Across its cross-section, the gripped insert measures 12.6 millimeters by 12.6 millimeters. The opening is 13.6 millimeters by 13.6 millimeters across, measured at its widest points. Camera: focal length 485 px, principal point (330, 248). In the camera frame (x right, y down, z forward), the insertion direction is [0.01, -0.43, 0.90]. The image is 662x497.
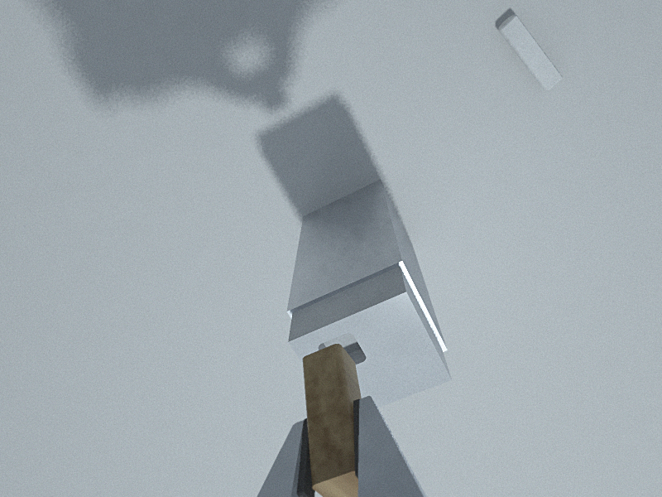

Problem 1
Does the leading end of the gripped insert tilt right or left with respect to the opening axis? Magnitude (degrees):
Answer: 7° left

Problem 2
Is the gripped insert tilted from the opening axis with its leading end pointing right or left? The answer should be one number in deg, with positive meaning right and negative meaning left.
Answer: -7

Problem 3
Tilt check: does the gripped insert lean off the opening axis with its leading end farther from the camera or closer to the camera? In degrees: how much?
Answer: 14° closer

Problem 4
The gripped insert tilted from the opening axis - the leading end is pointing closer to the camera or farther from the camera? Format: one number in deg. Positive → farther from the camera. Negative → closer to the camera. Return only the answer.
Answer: -14

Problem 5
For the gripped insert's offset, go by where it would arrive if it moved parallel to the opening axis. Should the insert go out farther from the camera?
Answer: Yes

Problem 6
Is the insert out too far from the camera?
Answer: No

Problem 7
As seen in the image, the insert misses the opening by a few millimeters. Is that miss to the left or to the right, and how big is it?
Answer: To the left, 4 mm

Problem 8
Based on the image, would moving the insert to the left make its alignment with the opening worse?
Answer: Yes

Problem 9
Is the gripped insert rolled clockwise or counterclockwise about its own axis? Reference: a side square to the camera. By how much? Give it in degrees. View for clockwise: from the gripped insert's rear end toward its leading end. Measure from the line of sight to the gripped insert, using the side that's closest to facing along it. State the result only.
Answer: 22° counterclockwise
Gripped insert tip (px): (329, 361)
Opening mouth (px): (342, 352)
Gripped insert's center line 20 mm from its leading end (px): (337, 422)
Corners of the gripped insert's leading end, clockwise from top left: (300, 358), (338, 342), (357, 365), (320, 379)
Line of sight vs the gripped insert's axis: 52°
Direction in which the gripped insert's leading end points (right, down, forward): [-0.11, -0.62, 0.77]
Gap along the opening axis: 22 mm
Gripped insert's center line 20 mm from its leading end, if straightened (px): (327, 410)
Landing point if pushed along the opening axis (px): (330, 319)
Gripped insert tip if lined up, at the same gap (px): (342, 397)
